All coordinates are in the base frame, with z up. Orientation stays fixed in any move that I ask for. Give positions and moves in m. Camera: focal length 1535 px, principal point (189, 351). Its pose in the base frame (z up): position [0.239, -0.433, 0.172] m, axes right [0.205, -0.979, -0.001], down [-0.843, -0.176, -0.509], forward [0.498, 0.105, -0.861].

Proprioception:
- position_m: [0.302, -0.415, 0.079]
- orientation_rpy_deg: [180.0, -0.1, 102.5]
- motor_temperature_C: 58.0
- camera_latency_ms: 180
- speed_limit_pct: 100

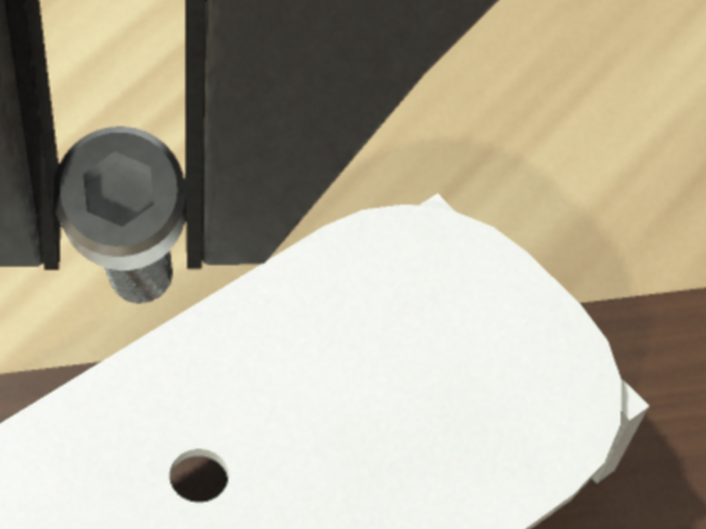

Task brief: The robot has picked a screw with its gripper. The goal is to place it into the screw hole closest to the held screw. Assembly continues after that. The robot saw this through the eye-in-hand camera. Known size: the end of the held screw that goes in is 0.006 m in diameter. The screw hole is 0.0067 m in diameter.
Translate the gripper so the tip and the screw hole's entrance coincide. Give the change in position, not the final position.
[-0.001, -0.006, -0.038]
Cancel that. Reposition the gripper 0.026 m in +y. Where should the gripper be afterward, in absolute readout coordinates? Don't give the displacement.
[0.302, -0.389, 0.079]
